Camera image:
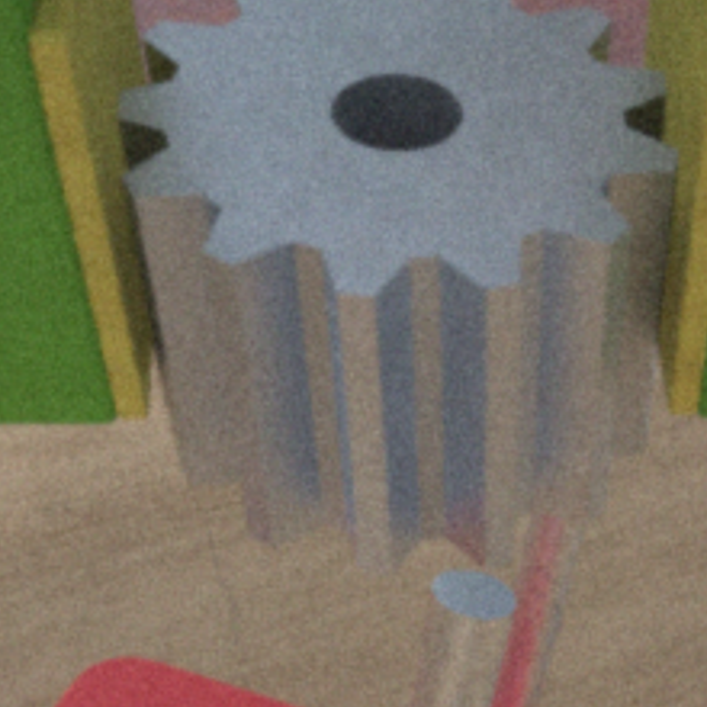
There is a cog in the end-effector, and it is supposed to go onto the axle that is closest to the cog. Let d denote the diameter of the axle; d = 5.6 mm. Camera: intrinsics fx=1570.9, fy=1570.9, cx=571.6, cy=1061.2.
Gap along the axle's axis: 14 mm
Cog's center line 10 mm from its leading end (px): (402, 238)
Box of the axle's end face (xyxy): [432, 569, 515, 619]
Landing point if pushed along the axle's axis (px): (376, 604)

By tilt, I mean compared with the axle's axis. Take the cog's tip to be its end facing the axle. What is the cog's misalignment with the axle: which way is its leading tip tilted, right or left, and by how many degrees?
Right, 9 degrees

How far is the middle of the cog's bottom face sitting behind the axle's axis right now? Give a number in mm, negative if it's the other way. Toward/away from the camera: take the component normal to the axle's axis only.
-4

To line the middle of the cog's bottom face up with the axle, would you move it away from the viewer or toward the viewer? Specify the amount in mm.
4 mm away
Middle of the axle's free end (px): (474, 594)
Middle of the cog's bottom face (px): (409, 401)

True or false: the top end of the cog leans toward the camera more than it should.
True

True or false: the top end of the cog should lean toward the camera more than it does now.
False
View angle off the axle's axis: 58 degrees
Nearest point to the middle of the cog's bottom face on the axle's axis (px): (516, 398)
